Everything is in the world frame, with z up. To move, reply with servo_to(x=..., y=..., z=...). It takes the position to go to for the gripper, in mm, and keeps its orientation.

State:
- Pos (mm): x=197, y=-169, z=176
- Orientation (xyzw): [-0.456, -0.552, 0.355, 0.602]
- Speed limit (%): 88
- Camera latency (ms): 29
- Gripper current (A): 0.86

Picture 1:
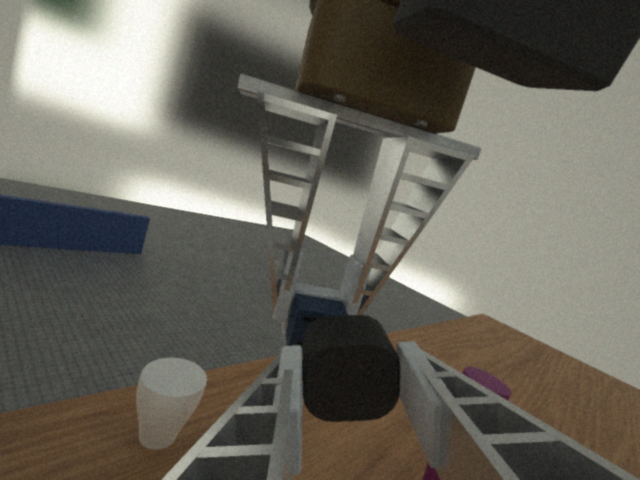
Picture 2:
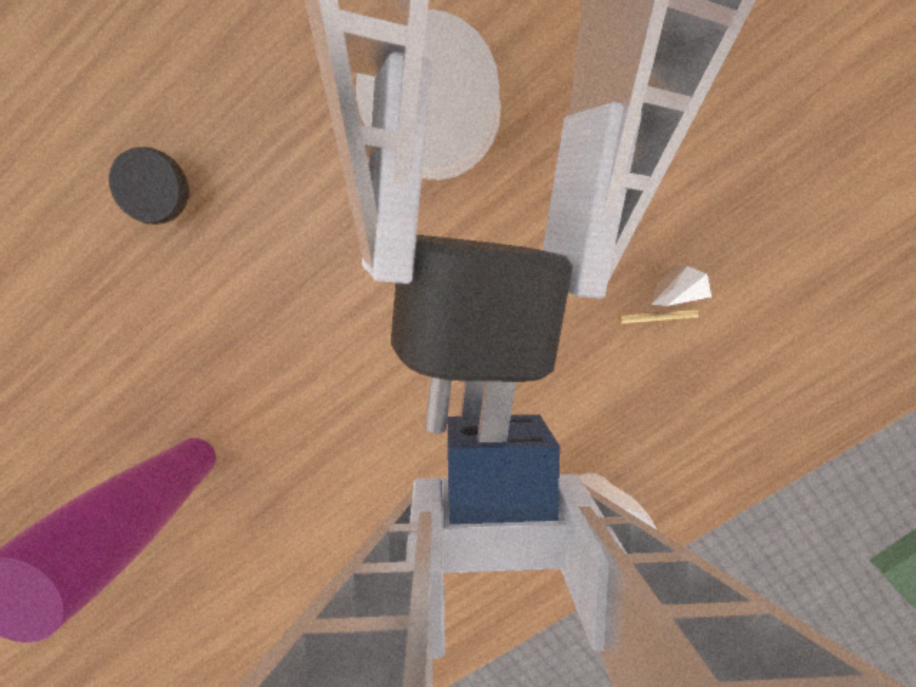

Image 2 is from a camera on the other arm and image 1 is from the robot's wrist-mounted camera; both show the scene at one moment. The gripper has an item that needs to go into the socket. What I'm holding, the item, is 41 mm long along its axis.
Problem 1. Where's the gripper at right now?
x=197, y=-169, z=176
